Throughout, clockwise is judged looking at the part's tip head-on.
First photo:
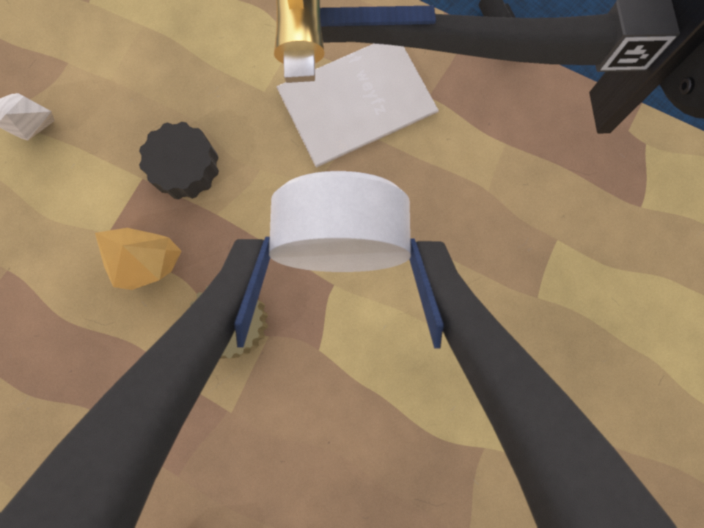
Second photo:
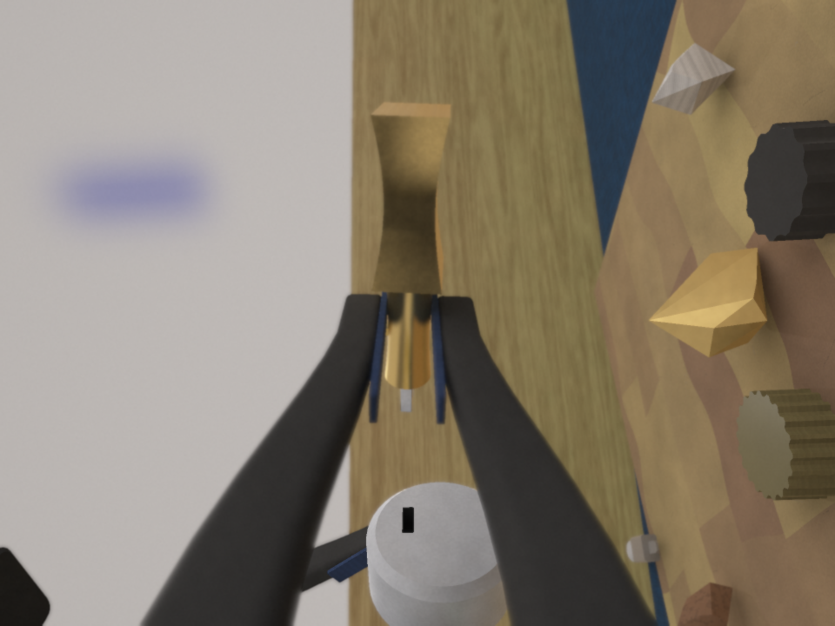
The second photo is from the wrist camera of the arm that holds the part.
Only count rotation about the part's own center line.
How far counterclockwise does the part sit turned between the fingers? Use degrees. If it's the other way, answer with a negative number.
3
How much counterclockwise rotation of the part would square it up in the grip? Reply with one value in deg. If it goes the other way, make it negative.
-3
